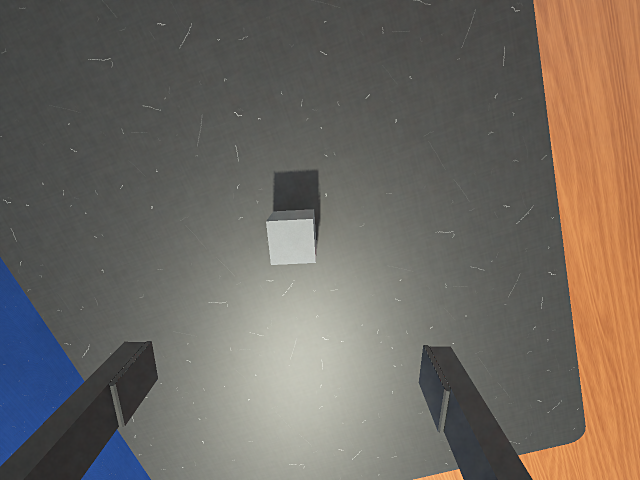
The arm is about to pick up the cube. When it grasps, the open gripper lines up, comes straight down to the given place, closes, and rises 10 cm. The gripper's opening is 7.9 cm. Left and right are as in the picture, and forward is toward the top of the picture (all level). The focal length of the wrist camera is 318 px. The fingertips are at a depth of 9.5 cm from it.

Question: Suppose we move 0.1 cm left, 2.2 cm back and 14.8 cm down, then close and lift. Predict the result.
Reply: It slips out as the fingers close.

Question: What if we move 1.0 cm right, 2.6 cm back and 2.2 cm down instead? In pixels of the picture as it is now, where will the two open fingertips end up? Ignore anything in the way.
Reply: (219, 379) and (423, 382)

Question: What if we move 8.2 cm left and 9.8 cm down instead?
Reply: (101, 250) and (233, 252)
